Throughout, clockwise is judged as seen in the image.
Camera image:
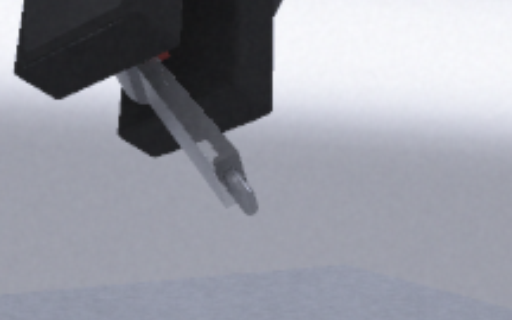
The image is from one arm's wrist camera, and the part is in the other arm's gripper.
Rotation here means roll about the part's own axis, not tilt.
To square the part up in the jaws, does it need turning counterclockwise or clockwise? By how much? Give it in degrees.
30 degrees counterclockwise
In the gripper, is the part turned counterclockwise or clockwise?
Clockwise
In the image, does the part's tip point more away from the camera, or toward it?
Toward
